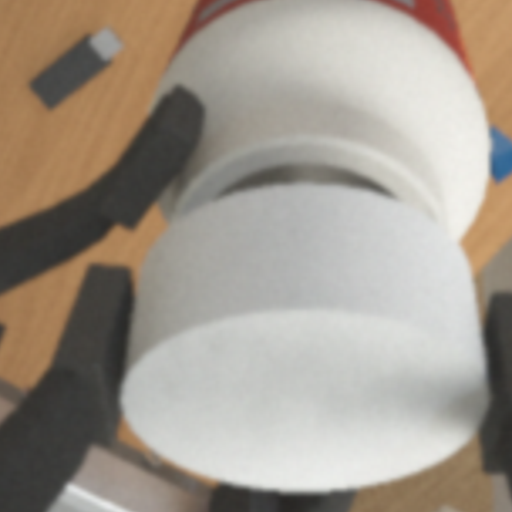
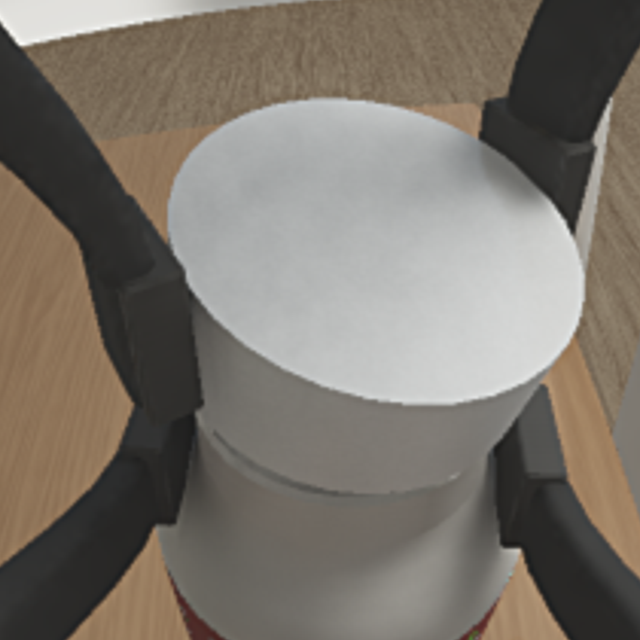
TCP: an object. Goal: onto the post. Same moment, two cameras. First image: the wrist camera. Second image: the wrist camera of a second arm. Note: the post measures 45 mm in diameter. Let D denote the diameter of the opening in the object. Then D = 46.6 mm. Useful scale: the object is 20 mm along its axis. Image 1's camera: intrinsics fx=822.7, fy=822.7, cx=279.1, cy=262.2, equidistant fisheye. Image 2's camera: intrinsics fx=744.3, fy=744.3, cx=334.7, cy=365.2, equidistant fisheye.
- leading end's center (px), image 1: (305, 300)
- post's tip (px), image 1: (308, 262)
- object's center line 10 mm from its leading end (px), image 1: (305, 356)
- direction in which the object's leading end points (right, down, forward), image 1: [0.02, -0.77, 0.63]
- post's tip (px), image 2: (348, 372)
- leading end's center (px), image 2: (350, 328)
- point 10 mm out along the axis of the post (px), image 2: (351, 321)
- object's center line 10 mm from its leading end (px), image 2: (367, 278)
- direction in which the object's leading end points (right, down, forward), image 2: [-0.19, 0.58, 0.79]
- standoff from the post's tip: 0.009 m
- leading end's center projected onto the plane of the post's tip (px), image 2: (348, 373)
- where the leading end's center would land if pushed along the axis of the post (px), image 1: (308, 263)

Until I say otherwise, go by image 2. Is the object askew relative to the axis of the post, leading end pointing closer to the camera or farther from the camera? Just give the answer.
farther

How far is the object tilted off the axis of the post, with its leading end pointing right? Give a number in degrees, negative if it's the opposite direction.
-9.7

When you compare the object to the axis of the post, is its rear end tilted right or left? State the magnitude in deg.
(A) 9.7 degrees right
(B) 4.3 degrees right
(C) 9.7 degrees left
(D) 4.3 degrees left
A
